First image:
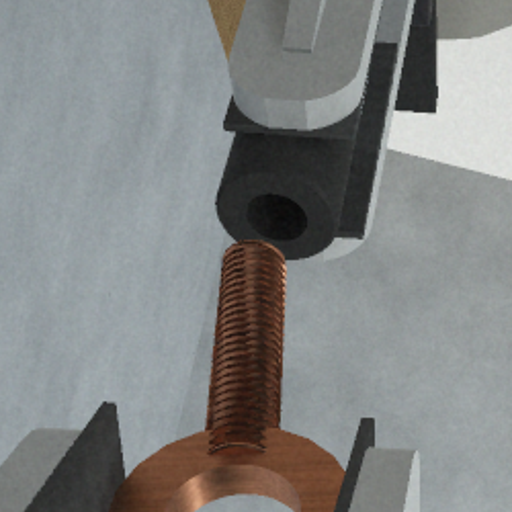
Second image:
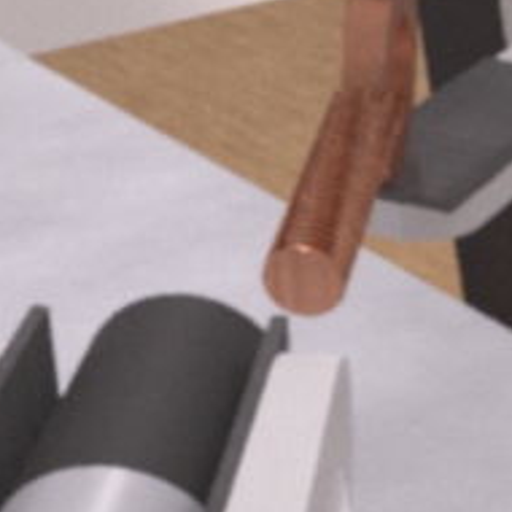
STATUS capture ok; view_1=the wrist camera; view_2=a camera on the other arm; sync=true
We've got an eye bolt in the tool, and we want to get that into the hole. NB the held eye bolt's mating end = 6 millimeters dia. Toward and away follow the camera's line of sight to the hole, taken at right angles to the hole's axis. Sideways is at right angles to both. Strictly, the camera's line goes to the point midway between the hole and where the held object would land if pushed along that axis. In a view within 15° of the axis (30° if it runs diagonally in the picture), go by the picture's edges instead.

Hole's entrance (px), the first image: (276,217)
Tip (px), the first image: (254,262)
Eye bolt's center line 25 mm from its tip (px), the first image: (240,463)
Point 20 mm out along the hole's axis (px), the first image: (240,361)
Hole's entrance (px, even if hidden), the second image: (189,379)
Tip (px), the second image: (302,284)
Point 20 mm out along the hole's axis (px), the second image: (245,241)
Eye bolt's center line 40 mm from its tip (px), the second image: (395,29)
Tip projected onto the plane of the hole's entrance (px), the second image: (274,374)
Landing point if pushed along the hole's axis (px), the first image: (276,177)
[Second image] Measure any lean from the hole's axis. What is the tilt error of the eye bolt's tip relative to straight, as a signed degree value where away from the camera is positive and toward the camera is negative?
+9°
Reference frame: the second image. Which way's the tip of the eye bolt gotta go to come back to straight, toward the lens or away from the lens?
Toward
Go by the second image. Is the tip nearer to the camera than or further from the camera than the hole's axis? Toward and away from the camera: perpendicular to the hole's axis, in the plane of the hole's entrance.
Nearer
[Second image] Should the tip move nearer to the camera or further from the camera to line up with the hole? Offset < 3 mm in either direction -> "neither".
neither
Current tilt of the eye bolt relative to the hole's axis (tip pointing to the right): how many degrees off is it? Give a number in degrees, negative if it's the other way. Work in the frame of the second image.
-1
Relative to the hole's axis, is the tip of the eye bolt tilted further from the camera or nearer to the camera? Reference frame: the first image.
Further
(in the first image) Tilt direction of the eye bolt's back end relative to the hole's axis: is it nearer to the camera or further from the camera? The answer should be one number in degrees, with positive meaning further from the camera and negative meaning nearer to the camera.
-6
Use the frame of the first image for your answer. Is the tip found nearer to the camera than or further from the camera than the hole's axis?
Nearer
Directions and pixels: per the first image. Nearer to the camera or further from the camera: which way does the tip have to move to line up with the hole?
Further
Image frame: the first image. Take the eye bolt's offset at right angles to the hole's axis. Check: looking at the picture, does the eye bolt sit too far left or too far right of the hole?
Too far left
